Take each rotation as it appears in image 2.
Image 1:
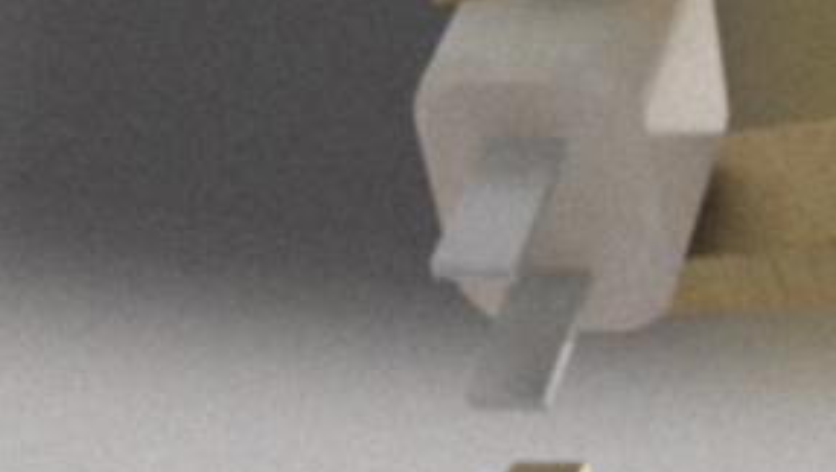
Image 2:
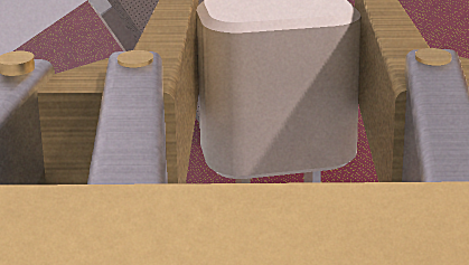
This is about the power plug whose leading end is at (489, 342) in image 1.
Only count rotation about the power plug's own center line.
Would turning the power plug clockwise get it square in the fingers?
yes
